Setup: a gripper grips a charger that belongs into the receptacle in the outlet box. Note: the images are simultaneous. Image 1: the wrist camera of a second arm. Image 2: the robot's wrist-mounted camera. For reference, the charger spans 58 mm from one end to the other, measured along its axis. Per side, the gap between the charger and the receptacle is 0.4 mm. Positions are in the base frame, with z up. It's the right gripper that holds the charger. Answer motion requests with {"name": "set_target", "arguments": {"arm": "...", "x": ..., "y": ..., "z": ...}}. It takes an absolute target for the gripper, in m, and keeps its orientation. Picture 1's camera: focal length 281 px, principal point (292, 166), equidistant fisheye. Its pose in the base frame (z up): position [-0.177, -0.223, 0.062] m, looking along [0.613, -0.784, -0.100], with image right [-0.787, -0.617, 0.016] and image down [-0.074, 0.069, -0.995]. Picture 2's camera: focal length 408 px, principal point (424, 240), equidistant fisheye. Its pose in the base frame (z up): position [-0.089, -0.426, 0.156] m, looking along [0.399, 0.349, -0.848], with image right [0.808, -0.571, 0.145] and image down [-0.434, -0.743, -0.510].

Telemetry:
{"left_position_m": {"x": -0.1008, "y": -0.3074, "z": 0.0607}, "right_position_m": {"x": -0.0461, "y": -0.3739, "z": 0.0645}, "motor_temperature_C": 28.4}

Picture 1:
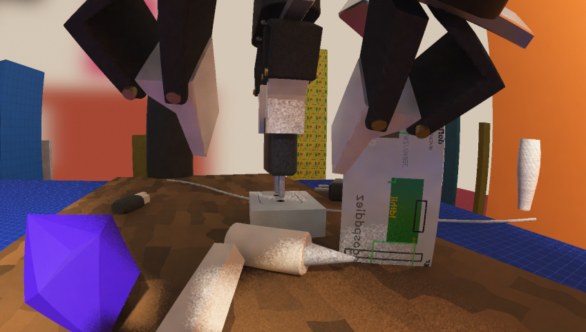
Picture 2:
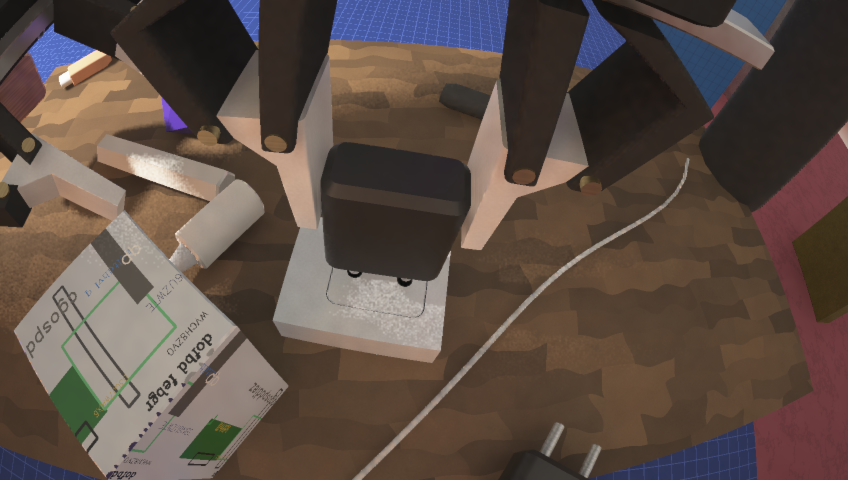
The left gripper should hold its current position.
{"name": "set_target", "arguments": {"arm": "left", "x": -0.1008, "y": -0.3074, "z": 0.0607}}
